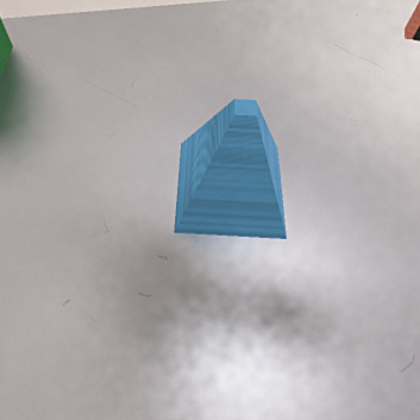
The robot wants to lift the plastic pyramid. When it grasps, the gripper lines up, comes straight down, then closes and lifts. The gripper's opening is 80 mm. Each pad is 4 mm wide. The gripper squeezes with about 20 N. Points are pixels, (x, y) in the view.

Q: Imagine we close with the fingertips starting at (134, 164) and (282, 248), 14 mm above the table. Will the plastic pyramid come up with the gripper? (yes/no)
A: no
